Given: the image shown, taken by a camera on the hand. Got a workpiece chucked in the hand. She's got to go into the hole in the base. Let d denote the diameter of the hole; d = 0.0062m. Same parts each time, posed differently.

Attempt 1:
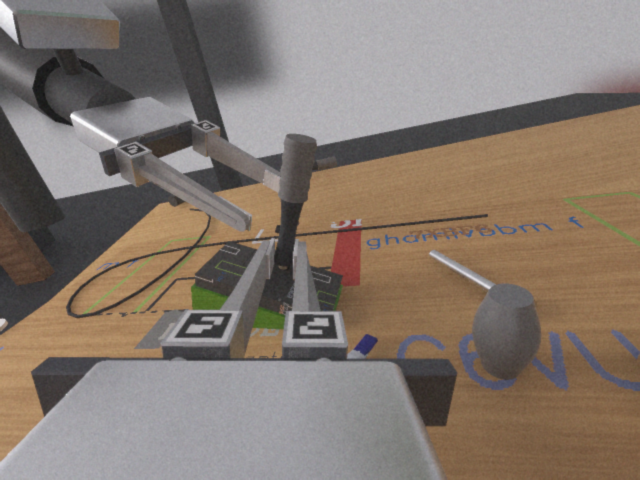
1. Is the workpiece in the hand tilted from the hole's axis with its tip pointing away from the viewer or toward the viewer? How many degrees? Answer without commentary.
0.0°
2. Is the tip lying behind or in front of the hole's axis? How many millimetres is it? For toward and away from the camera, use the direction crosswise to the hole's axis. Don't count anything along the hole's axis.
0 mm
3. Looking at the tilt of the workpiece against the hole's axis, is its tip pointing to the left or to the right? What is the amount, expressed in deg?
0.0°
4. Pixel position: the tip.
(282, 266)
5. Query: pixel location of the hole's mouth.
(284, 267)

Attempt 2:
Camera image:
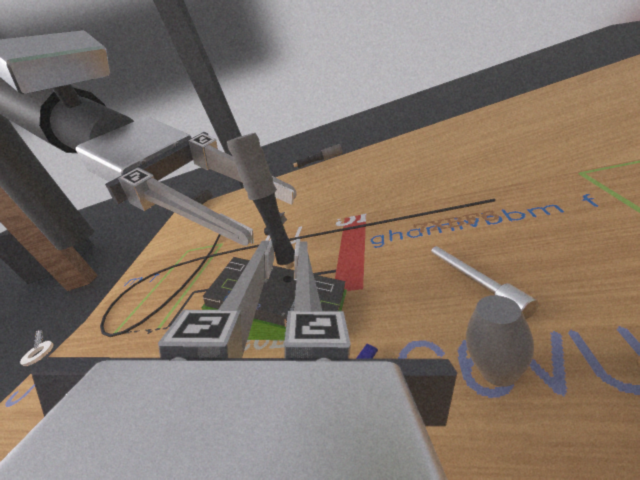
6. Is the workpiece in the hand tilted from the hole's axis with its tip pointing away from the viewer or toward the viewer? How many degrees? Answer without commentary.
toward, 11.9°
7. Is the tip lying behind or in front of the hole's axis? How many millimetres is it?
in front, 1 mm
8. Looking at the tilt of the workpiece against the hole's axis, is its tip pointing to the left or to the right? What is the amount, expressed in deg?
right, 17.3°
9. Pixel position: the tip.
(290, 266)
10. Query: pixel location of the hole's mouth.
(287, 279)

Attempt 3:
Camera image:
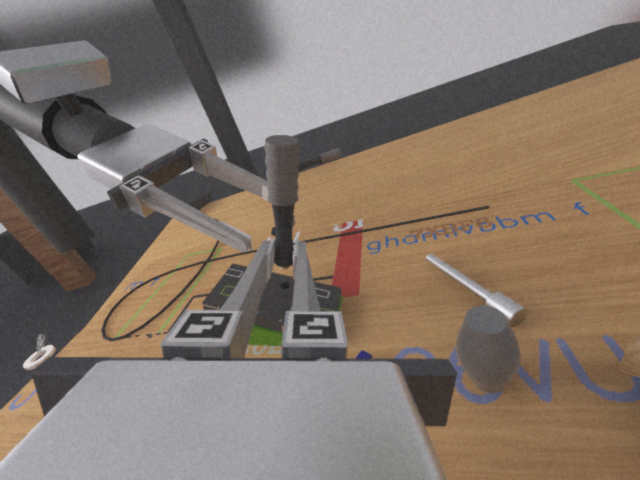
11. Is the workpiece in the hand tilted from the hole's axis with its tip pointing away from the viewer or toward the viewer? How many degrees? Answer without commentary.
0.0°
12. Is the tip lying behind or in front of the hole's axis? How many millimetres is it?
0 mm
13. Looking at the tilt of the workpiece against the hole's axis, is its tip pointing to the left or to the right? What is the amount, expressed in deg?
0.0°
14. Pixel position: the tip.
(284, 266)
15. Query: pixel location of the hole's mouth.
(285, 285)

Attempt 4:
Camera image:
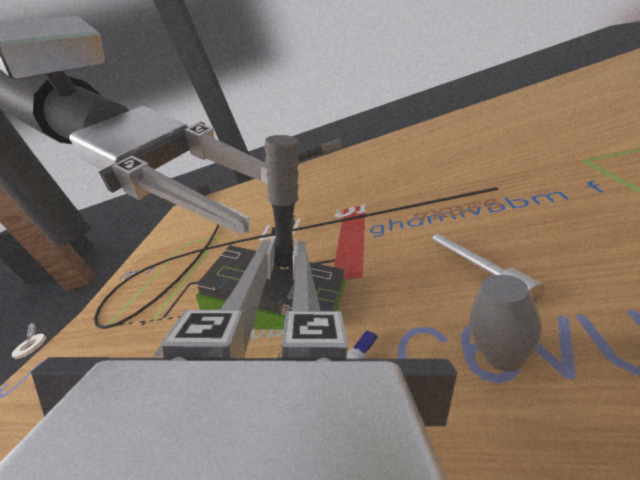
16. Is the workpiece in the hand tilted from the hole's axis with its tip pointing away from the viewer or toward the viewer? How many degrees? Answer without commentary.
away, 0.2°
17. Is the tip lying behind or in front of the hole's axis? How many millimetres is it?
0 mm
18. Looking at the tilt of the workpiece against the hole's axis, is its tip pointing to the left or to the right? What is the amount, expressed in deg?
0.0°
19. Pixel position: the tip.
(284, 266)
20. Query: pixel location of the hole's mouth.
(284, 267)

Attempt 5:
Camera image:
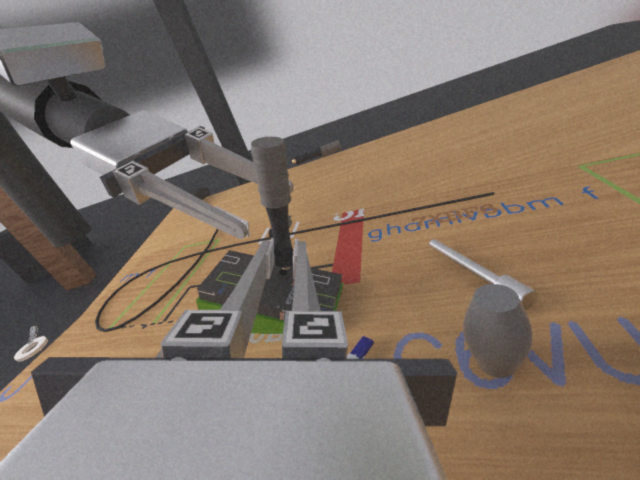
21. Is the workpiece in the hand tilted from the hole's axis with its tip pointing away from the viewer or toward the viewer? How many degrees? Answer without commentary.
away, 1.5°
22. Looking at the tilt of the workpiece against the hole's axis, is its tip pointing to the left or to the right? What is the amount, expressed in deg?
right, 5.4°
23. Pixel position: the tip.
(286, 266)
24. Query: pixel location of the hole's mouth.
(283, 272)

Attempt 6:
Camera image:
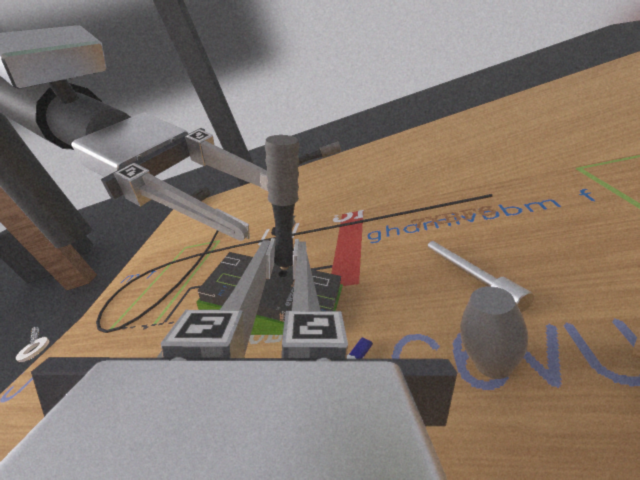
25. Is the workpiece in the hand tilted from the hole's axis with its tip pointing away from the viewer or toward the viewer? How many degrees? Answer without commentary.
toward, 0.2°
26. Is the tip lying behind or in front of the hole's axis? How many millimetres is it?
in front, 1 mm
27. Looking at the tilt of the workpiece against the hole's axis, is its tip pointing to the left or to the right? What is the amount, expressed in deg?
left, 0.1°
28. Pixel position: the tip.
(284, 266)
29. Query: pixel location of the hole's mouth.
(283, 273)

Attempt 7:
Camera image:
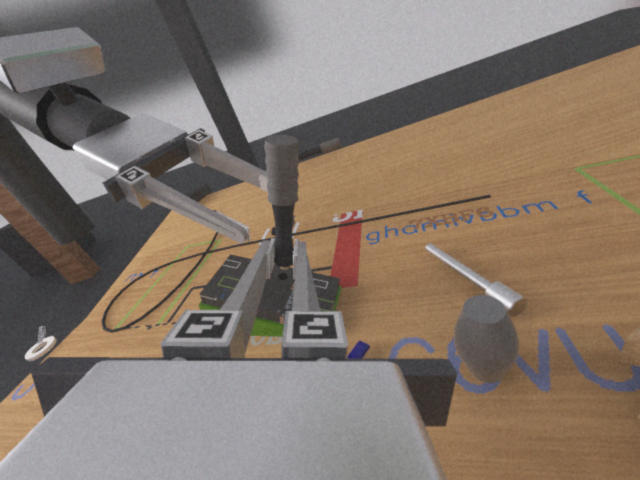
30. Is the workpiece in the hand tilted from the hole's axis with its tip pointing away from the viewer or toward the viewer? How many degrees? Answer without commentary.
toward, 1.5°
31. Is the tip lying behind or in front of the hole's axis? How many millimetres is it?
in front, 2 mm
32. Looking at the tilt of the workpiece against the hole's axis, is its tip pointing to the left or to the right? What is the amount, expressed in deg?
left, 0.6°
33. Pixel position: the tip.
(284, 266)
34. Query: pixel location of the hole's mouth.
(283, 276)

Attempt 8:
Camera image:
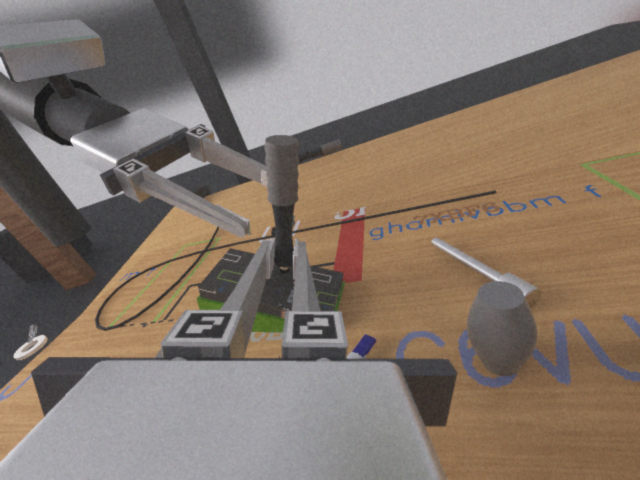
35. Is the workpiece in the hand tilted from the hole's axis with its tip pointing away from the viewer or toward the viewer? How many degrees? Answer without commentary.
0.0°
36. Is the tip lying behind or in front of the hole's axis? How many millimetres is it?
0 mm
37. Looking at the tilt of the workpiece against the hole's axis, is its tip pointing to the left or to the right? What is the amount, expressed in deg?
right, 0.1°
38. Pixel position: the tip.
(284, 266)
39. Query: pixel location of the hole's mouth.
(284, 270)
